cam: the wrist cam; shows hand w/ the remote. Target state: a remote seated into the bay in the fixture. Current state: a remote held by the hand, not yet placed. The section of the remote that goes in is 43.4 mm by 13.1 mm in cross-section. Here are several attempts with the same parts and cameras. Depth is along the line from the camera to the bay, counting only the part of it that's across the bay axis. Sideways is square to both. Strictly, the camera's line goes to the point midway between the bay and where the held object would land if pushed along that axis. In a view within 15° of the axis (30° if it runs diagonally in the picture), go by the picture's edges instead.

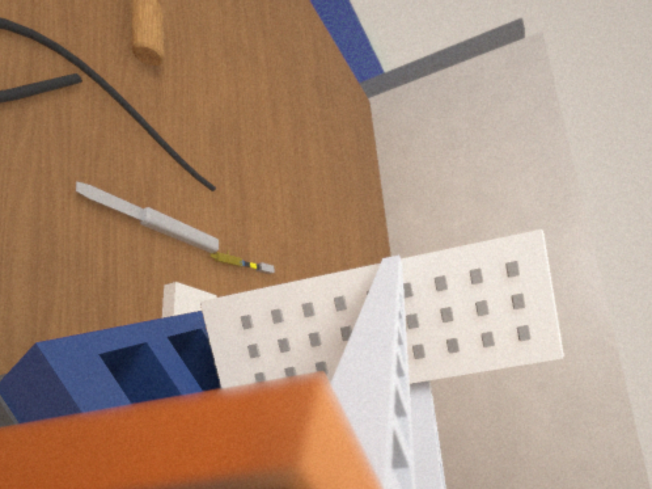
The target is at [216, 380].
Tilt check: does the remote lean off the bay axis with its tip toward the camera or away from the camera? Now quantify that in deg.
4° toward
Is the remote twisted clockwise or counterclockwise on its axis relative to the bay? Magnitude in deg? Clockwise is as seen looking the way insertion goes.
0°
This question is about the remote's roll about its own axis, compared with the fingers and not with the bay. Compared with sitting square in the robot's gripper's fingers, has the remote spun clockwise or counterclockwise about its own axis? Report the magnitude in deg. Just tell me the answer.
30° clockwise
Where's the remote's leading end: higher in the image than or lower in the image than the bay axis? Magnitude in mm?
6.5 mm higher
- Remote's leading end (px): [223, 354]
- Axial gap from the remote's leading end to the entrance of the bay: 9.9 mm

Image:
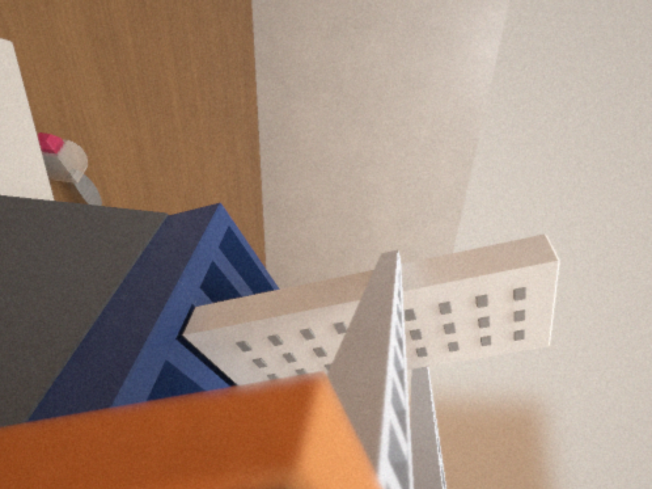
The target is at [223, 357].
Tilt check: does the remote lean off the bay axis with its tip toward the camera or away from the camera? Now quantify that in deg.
0°
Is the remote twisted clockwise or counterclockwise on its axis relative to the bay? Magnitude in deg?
0°
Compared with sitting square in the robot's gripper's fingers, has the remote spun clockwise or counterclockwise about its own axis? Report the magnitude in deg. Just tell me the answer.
13° counterclockwise
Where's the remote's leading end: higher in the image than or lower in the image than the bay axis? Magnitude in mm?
0.7 mm higher
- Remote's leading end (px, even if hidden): [224, 355]
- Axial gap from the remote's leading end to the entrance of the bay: 0.5 mm

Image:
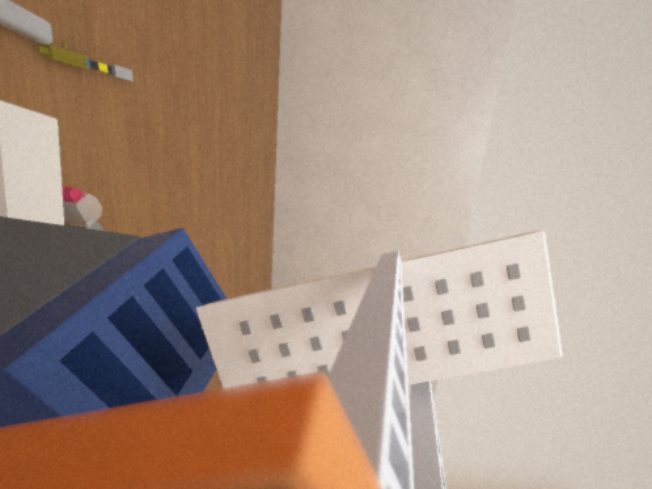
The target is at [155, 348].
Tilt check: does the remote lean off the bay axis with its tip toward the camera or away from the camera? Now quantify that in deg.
1° toward
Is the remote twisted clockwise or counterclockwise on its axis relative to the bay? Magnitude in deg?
24° clockwise
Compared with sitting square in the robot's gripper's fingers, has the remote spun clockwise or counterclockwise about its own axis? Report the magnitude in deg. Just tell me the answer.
24° clockwise
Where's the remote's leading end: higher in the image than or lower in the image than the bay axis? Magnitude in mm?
9.5 mm lower
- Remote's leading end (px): [223, 358]
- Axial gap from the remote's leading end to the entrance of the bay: 42.0 mm

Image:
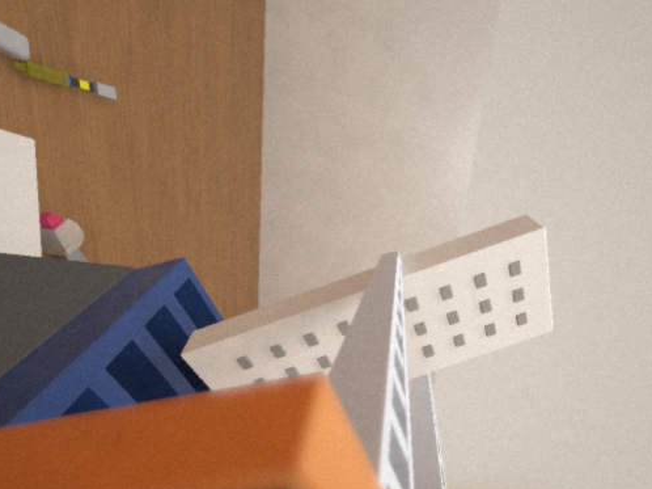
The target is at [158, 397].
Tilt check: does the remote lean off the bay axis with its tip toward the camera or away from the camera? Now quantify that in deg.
2° toward
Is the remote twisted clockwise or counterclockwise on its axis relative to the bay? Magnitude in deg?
1° counterclockwise
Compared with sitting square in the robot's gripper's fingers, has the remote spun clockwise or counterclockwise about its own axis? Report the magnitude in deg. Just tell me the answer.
0°
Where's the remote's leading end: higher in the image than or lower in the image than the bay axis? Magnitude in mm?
0.7 mm lower
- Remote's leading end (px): [221, 385]
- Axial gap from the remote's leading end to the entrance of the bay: 28.6 mm

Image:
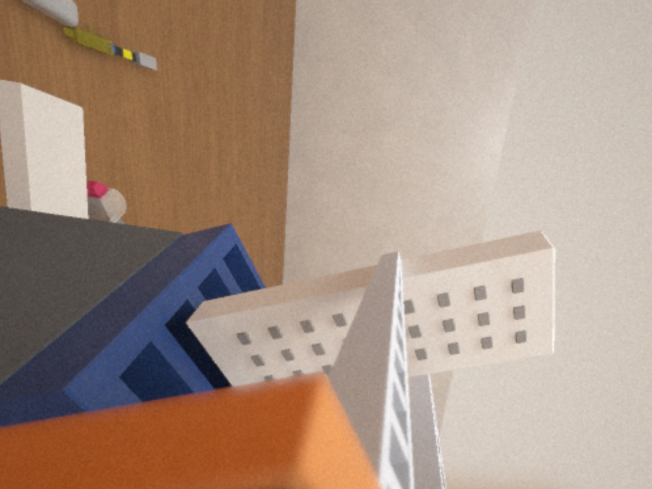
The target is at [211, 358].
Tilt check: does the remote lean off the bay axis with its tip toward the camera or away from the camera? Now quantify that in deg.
0°
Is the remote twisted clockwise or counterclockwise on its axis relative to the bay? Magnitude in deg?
0°
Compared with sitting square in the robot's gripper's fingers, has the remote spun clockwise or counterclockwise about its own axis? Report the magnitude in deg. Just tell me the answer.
0°
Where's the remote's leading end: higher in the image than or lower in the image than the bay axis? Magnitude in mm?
0.0 mm
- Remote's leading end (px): [224, 355]
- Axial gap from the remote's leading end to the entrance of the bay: 5.7 mm

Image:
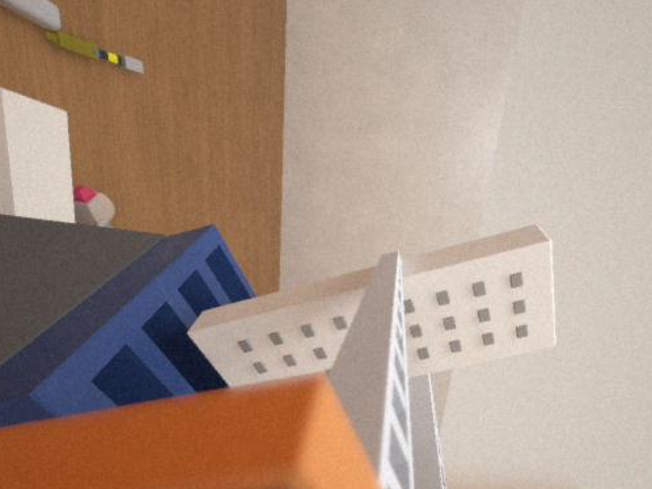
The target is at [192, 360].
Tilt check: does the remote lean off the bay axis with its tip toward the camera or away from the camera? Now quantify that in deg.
0°
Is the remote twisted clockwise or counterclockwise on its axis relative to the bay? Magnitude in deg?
0°
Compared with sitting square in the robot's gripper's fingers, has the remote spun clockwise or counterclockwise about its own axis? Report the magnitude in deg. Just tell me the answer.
0°
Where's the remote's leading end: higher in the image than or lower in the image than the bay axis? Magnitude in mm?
4.2 mm lower
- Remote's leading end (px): [226, 364]
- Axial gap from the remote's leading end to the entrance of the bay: 11.8 mm

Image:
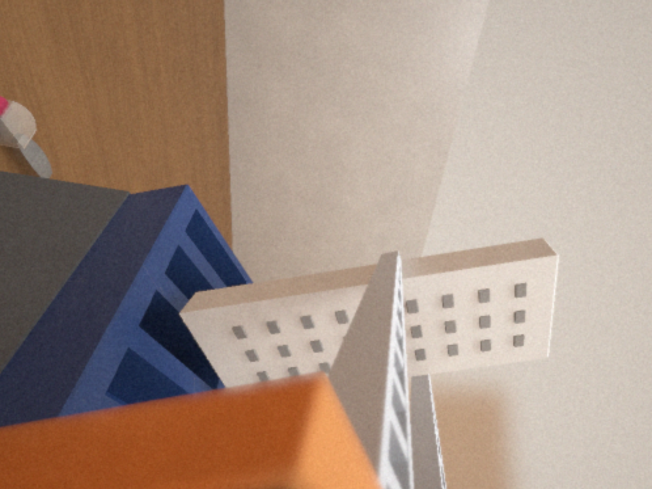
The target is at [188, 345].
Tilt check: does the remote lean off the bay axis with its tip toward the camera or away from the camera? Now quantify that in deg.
0°
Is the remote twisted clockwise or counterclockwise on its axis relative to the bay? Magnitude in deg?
15° clockwise
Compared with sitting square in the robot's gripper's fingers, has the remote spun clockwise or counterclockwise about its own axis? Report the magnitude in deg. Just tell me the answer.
0°
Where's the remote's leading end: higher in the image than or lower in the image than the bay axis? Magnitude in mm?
3.1 mm lower
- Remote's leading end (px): [214, 349]
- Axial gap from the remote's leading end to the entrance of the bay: 11.6 mm

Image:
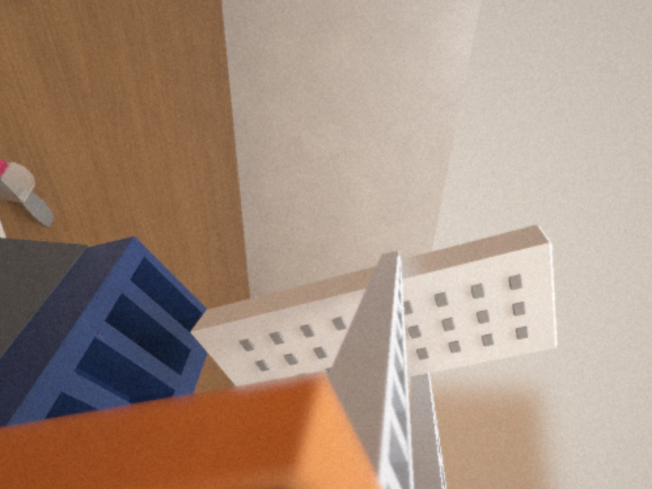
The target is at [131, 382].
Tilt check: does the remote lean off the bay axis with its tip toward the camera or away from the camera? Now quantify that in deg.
2° away
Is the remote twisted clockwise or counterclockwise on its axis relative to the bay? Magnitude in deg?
13° clockwise
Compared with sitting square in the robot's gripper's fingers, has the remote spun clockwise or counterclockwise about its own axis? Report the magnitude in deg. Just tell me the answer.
1° counterclockwise
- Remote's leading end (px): [230, 361]
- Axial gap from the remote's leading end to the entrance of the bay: 51.7 mm
